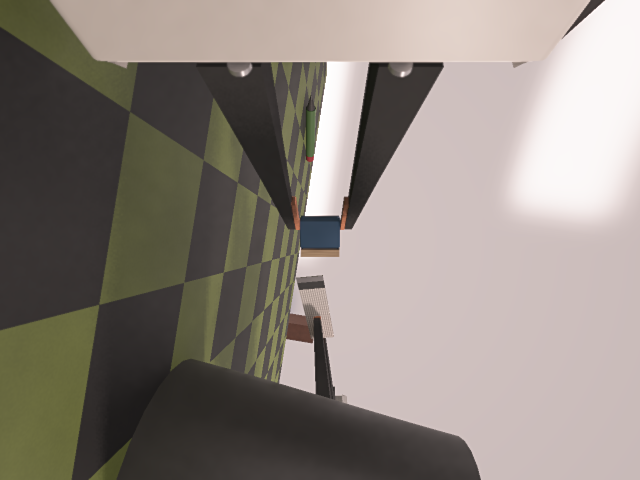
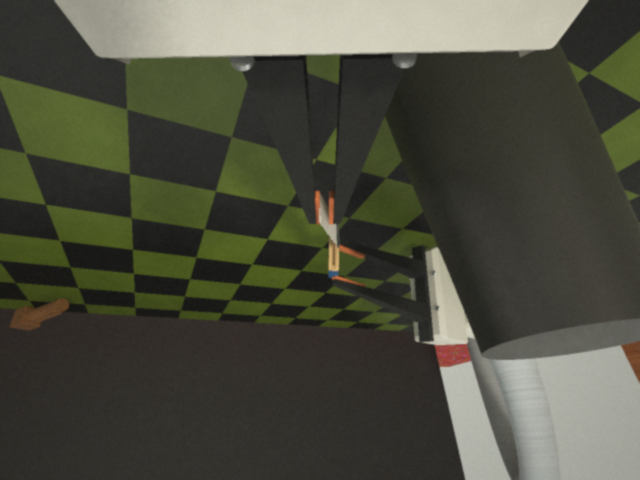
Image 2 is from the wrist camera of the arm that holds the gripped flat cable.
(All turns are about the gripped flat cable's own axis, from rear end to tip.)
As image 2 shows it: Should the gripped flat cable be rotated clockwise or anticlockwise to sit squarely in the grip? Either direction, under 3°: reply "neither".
neither
